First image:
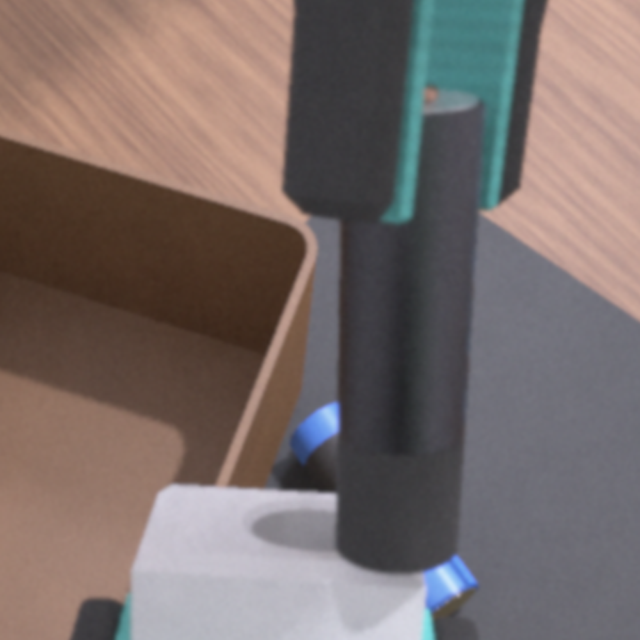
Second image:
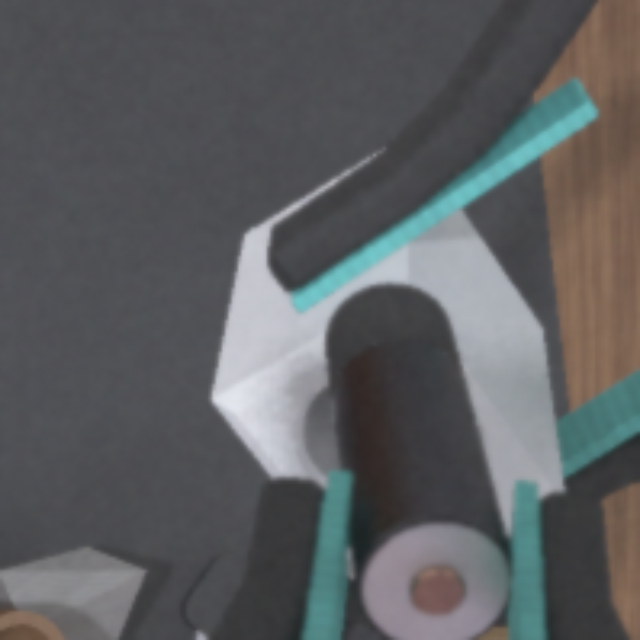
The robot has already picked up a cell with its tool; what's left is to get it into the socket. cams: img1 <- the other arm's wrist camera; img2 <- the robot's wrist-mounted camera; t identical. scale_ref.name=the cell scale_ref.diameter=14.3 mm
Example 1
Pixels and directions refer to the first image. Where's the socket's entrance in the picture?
[315, 524]
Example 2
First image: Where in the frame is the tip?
[396, 548]
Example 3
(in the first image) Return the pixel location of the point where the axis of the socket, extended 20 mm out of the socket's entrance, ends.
[325, 365]
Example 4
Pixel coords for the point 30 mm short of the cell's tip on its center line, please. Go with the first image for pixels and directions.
[405, 297]
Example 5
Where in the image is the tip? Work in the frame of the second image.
[388, 340]
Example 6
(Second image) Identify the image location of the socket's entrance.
[371, 437]
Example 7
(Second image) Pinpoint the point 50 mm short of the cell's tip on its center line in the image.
[436, 586]
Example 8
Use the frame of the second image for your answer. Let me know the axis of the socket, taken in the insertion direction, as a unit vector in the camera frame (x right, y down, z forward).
[0.02, -0.49, 0.87]
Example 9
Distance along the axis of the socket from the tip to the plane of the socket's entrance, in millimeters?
0.8 mm
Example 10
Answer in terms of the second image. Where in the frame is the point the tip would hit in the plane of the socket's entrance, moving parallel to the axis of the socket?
[388, 337]
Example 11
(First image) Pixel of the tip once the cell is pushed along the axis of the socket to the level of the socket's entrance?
[395, 554]
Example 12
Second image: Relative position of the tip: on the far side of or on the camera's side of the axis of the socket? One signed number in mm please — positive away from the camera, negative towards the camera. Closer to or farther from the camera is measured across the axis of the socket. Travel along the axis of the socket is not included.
-12.8
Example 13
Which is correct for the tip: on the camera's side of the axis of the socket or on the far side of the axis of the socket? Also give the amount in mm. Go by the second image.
Camera's side, 12.8 mm
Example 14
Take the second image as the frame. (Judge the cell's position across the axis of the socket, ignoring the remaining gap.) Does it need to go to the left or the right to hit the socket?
left
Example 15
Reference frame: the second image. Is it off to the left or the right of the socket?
right
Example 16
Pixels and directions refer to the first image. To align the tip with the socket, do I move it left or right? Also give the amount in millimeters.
Left, 9.9 mm
